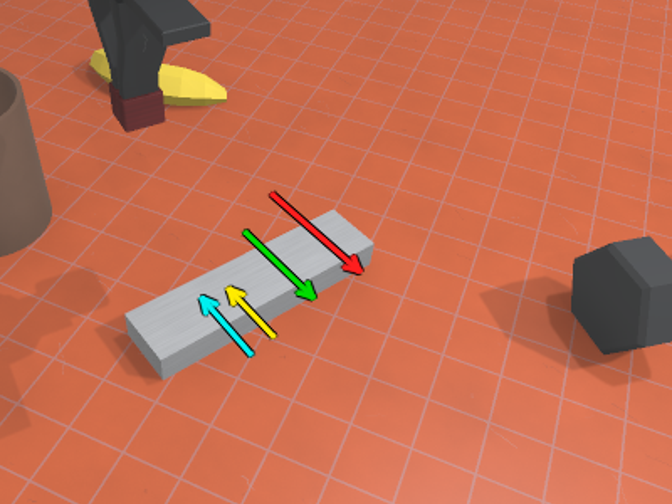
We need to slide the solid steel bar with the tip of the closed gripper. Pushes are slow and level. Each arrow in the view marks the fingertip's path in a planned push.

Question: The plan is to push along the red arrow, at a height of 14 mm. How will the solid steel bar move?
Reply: It slides, and turns clockwise by about 35° (seen from above).
